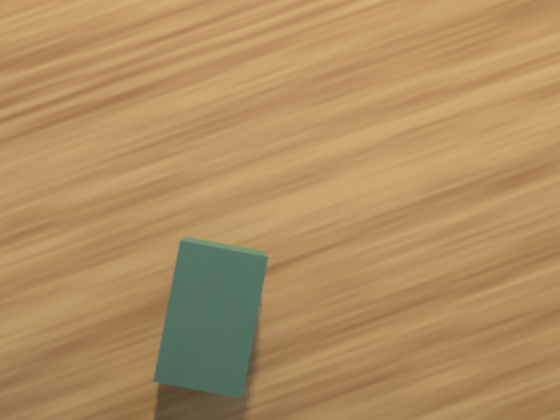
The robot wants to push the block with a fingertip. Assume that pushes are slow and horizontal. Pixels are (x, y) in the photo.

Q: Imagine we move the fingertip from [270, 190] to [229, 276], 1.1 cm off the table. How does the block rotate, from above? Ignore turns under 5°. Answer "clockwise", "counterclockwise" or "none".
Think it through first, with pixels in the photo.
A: In the photo, it goes mostly down.
The center of mass is at [211, 312].
The push's line passes through the center of mass.
Pushing down, through the center of mass, slides it with almost no turn.
Answer: none
